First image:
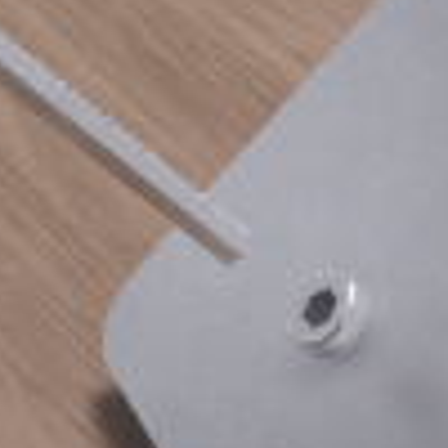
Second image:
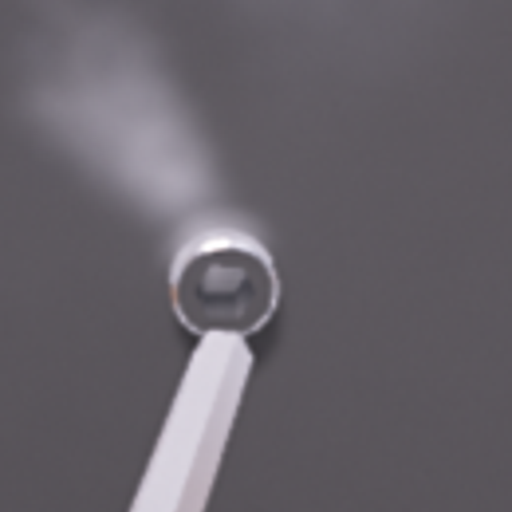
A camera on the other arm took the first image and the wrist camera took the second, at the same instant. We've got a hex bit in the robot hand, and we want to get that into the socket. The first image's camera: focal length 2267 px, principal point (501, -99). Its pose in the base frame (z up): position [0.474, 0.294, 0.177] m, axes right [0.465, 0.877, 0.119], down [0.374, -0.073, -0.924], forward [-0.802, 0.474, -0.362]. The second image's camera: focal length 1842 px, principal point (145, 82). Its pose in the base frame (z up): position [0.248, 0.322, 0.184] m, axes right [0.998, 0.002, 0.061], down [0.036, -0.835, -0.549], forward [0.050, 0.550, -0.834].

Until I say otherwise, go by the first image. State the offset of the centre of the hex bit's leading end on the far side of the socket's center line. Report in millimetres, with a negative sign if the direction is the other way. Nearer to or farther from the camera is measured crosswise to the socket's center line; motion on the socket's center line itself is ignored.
1

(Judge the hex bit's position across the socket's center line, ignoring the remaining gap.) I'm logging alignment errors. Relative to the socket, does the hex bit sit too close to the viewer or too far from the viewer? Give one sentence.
It sits too far from the viewer.

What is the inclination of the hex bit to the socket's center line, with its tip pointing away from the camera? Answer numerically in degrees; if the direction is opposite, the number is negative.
-12

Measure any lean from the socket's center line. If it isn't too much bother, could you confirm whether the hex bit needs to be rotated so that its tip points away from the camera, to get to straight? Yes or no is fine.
Yes

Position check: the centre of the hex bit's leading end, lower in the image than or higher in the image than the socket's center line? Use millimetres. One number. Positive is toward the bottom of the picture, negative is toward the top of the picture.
0

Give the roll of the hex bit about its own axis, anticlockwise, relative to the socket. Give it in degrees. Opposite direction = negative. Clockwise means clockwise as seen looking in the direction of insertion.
3
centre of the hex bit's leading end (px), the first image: (239, 250)
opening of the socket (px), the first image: (319, 308)
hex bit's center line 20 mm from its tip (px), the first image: (113, 149)
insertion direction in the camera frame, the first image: [0.58, 0.55, 0.60]
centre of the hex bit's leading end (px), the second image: (223, 354)
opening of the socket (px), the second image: (225, 292)
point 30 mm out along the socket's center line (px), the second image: (256, 439)
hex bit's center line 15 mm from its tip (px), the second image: (196, 428)
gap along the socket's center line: 14 mm
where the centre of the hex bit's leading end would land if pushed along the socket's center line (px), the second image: (211, 292)
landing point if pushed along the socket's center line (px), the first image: (314, 303)
